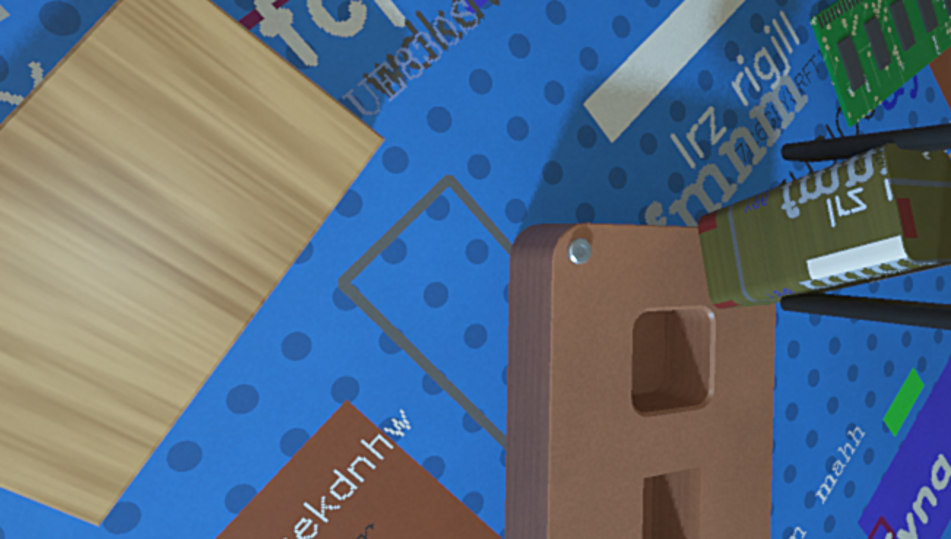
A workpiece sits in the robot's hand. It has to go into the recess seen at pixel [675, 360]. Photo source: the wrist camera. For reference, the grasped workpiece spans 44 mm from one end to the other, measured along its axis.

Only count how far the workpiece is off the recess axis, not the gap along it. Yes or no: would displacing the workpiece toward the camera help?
Yes
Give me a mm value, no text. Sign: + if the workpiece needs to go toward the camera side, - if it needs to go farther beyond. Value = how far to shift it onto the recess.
5.2
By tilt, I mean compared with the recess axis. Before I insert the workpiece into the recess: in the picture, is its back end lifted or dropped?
Lifted
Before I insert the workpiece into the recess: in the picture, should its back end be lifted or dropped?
Dropped
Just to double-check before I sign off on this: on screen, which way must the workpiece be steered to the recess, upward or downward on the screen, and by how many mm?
Downward, 22.7 mm
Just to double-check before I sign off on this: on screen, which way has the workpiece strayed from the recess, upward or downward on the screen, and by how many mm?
Upward, 22.7 mm
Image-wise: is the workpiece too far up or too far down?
Too far up
